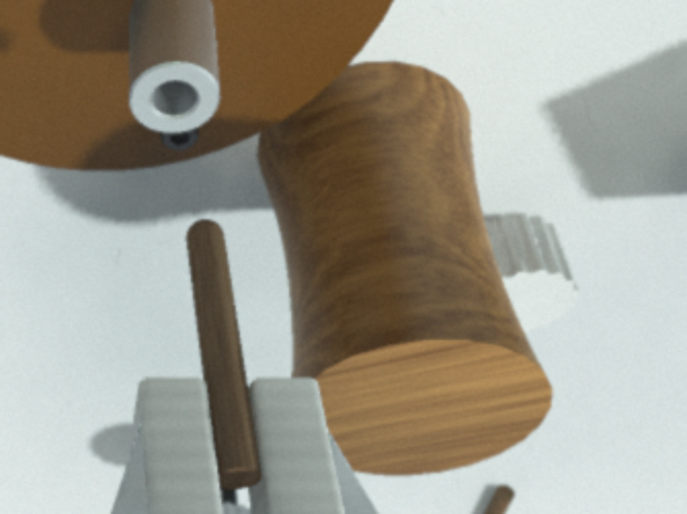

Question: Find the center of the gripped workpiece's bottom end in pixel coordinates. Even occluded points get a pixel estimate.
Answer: (203, 224)

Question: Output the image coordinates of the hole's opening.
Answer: (174, 100)

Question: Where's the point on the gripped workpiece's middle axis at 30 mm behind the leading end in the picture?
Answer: (229, 411)

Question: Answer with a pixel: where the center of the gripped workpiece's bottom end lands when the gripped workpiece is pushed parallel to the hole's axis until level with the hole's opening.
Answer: (197, 117)

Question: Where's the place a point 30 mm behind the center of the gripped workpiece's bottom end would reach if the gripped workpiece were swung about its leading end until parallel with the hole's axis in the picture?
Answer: (213, 408)

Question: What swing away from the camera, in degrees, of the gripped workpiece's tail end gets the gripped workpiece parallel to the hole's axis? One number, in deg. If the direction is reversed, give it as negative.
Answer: -1.8

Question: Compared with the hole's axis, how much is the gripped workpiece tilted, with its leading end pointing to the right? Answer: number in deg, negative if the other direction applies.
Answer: -3.5

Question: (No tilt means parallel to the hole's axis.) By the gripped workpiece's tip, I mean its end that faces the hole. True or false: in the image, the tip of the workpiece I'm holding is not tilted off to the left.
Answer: False

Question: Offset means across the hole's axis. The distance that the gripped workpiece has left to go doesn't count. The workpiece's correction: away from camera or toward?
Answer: Toward the camera.

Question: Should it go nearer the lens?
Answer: Yes

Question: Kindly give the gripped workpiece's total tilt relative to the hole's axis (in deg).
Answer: 4.0°
